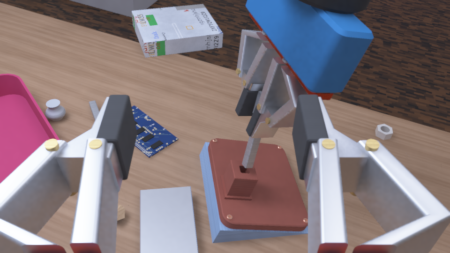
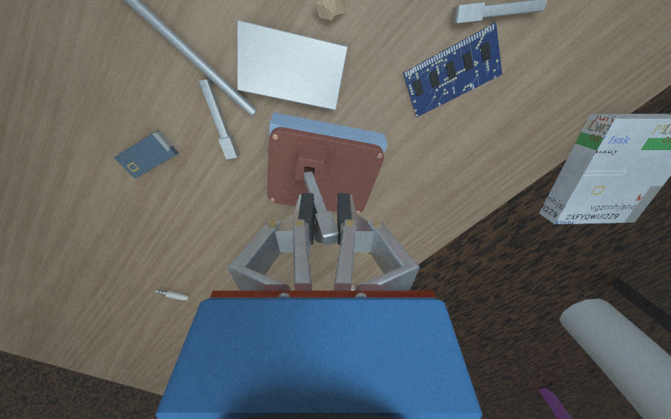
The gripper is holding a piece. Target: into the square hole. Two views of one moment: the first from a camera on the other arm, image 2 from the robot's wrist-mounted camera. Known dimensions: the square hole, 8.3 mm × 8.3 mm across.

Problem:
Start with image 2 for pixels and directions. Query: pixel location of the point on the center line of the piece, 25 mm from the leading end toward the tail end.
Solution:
(315, 196)

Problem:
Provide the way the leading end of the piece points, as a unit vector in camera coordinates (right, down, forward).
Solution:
[-0.28, -0.70, 0.66]

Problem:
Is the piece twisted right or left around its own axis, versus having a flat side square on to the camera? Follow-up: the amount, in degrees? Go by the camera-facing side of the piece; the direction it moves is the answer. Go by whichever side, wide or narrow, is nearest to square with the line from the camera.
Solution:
Hard to tell from this view: probably between 1° left and 30° right. I'd look again from closer, or from another side.

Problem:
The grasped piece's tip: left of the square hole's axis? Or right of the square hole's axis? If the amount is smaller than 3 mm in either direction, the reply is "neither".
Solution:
neither

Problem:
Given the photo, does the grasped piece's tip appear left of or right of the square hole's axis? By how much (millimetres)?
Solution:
1 mm left

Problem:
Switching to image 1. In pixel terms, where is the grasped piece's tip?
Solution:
(247, 165)

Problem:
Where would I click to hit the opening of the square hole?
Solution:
(244, 169)

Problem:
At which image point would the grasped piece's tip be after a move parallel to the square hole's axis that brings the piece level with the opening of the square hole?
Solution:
(245, 170)

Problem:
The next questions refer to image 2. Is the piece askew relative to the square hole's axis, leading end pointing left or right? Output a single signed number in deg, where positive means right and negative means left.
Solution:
-17

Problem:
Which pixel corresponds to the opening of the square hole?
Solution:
(309, 171)

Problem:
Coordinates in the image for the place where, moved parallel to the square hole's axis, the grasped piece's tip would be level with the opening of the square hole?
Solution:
(308, 171)

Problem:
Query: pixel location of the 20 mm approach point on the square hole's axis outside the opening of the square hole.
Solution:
(307, 186)

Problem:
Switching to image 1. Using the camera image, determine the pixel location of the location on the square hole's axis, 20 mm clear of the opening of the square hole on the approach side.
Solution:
(252, 153)

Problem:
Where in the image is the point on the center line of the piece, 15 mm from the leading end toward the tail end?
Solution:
(251, 149)

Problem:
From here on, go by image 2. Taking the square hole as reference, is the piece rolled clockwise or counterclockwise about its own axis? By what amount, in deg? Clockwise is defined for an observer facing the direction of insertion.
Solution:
Hard to tell from this view: probably between 9° clockwise and 20° counterclockwise. A closer look or another angle would help.

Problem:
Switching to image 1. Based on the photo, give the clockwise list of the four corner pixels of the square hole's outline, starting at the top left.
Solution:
(238, 165), (248, 166), (249, 173), (240, 172)

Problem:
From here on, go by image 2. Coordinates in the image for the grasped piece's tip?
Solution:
(308, 175)
